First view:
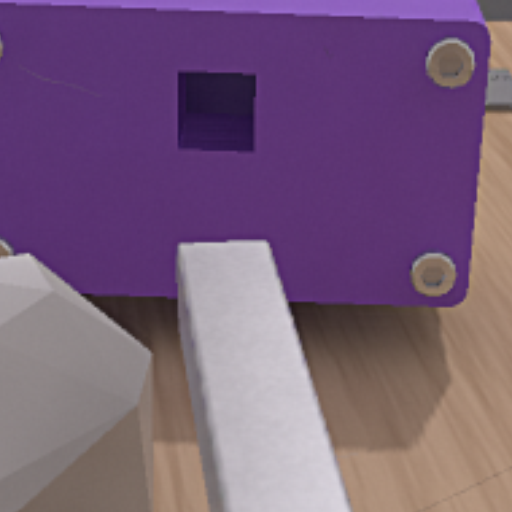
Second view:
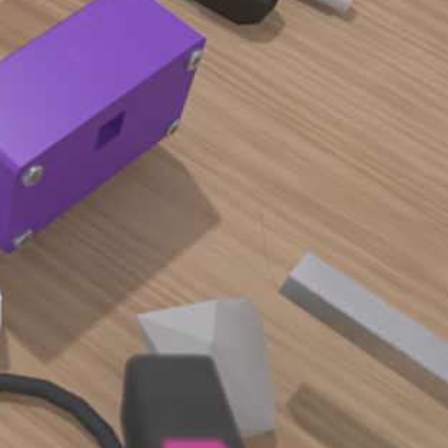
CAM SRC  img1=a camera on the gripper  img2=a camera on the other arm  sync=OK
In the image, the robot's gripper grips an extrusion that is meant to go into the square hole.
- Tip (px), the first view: [223, 286]
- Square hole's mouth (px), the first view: [216, 112]
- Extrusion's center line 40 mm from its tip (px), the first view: [263, 456]
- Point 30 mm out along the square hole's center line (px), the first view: [204, 175]
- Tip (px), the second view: [293, 272]
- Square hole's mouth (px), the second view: [109, 131]
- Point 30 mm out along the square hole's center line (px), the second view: [188, 196]
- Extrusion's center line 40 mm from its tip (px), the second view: [428, 362]
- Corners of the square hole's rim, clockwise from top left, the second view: [99, 128], [126, 108], [119, 134], [93, 153]
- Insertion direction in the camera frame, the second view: [-0.67, -0.65, 0.35]
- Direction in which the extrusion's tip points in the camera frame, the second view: [-0.76, -0.58, 0.29]
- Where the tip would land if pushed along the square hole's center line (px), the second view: [118, 128]
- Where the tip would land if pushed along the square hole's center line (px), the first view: [244, 125]

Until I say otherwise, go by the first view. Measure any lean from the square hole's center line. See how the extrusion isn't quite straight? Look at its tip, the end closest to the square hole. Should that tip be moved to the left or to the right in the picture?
Right

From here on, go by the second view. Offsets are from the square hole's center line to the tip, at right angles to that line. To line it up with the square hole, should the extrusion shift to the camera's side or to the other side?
the camera's side

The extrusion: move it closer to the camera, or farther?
Closer
